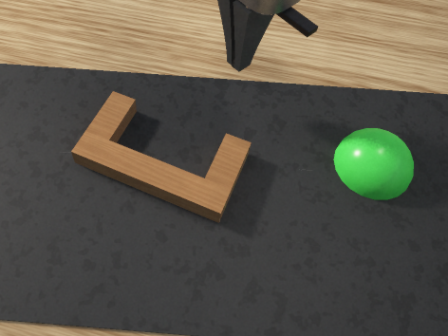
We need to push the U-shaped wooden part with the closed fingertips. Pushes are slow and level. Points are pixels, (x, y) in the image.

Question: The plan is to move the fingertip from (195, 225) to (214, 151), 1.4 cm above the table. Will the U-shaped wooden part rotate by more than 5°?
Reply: Yes
